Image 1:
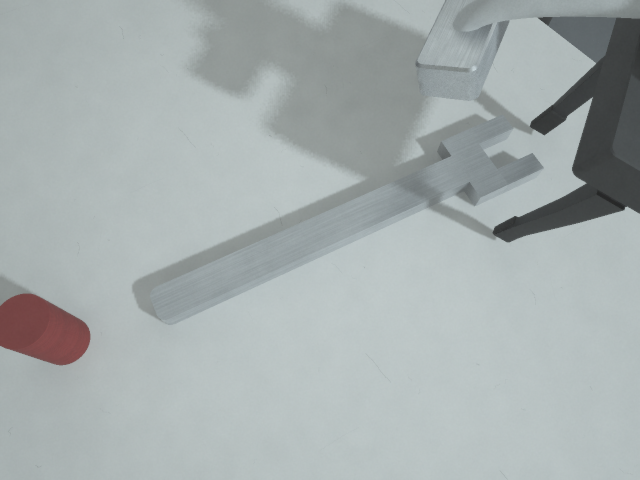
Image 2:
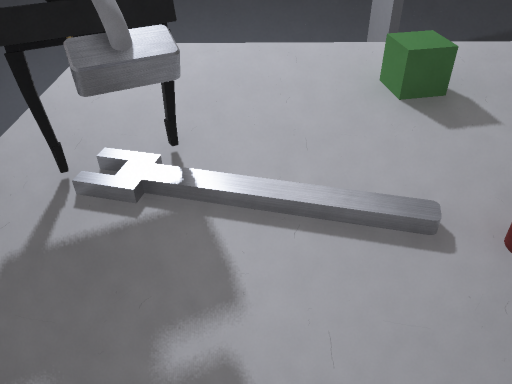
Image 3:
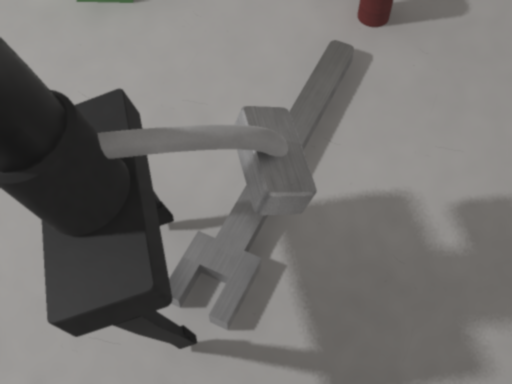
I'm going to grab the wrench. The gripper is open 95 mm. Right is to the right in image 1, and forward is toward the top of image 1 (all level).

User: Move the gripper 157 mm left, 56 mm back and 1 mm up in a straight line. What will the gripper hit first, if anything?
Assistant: The wrench
